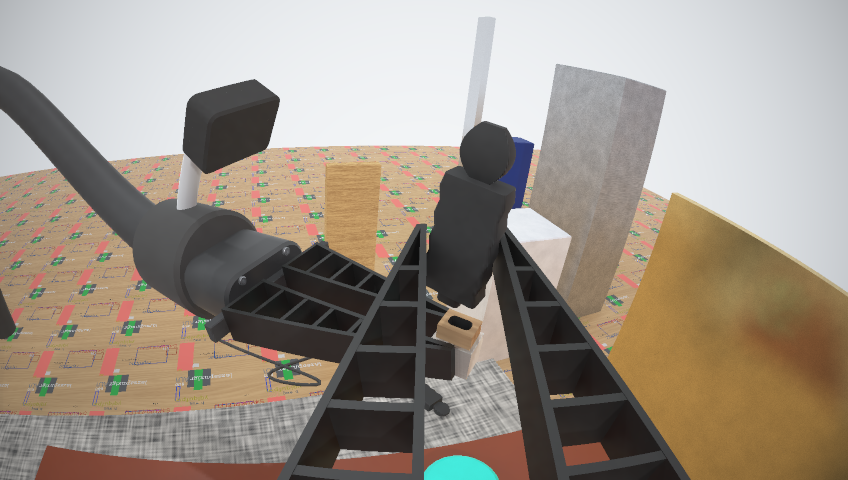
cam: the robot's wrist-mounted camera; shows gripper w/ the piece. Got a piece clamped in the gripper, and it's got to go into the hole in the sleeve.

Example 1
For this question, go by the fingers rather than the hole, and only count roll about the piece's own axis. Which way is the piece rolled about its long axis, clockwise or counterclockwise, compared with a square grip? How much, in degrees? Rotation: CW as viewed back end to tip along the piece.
Clockwise, 31 deg
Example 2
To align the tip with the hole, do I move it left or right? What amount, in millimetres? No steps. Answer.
Right, 5.7 mm
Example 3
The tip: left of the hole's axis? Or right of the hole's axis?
Left
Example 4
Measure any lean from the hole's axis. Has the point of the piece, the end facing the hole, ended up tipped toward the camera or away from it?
Toward the camera
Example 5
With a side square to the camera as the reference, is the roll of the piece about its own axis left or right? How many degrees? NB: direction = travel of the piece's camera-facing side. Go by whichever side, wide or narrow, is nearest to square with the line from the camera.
Left, 20 deg
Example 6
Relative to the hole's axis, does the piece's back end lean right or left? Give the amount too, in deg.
Right, 6 deg
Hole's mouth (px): (460, 322)
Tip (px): (449, 300)
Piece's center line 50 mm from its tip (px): (480, 181)
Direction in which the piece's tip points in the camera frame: [-0.17, 0.85, 0.50]
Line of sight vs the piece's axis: 52 deg
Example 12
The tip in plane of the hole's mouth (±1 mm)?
No
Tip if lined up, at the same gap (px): (463, 303)
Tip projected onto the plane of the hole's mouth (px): (446, 320)
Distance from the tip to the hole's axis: 5.7 mm
